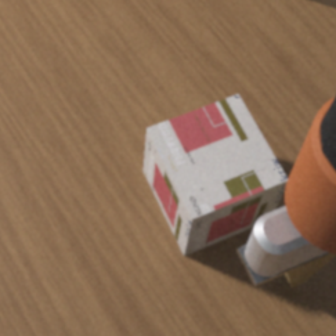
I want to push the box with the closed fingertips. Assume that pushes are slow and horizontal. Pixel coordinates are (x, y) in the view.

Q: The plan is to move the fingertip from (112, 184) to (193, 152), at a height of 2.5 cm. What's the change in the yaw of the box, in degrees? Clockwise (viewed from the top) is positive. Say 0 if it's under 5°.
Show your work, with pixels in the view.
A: In the view, it goes mostly right.
The center of mass is at (211, 175). Projected to the push's height, it's at (209, 180).
The push's line passes above the center of mass.
Pushing right, above the center of mass, turns it clockwise.
Answer: 38
